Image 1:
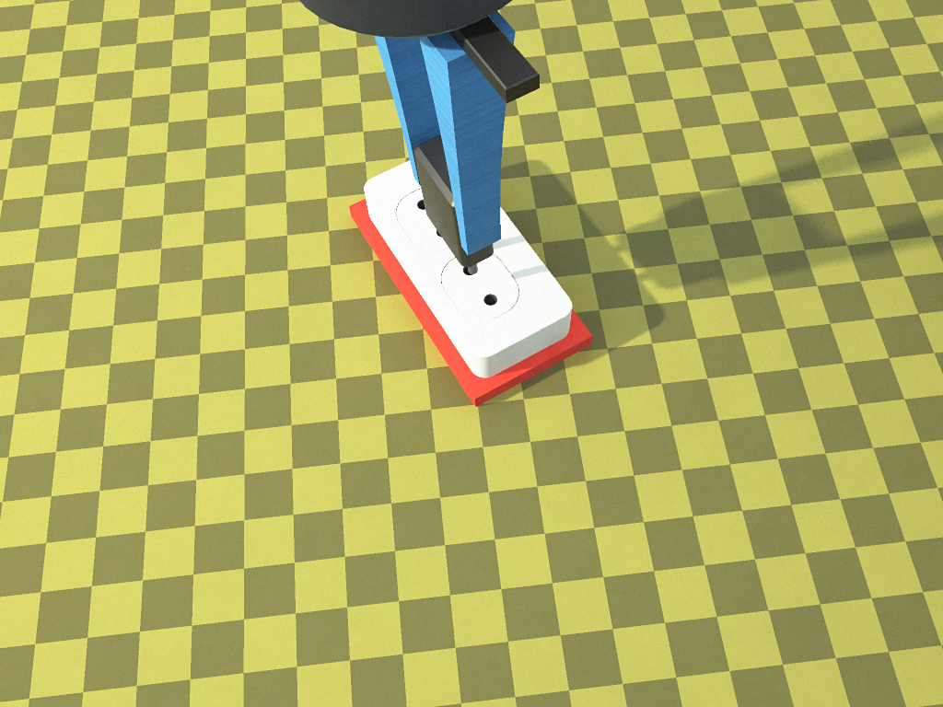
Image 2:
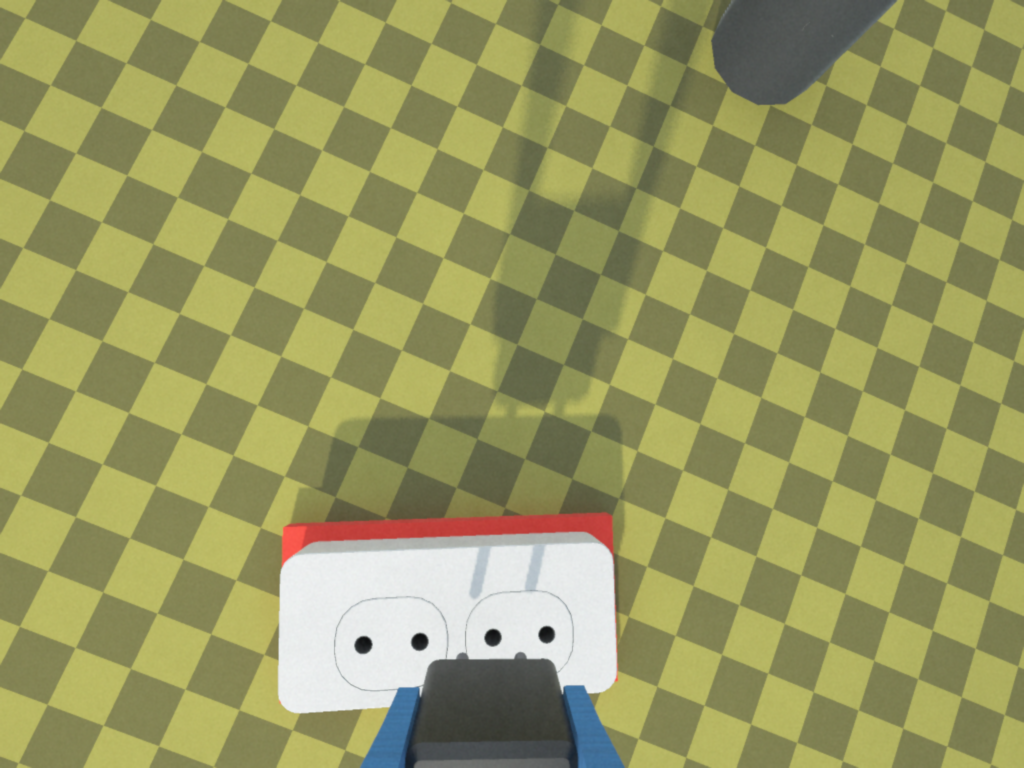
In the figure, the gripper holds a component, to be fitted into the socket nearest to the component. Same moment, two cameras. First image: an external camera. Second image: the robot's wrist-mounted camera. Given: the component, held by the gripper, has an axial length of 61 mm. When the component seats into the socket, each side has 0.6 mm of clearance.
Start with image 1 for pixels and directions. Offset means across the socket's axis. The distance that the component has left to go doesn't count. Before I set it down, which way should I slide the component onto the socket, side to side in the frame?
Right

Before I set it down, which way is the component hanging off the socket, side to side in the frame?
Left

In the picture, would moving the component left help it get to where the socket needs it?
No

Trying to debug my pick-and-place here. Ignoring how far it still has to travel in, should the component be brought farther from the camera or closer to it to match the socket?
Closer

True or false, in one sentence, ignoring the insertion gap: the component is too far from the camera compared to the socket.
True, it is too far from the camera.

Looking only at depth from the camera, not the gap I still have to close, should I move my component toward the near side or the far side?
Toward the near side.

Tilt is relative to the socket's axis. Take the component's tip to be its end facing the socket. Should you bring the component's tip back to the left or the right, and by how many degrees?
The left, 3°

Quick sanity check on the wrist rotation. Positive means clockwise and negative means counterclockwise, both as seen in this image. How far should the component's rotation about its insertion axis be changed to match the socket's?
-2°

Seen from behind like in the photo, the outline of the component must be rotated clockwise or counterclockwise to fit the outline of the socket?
counterclockwise
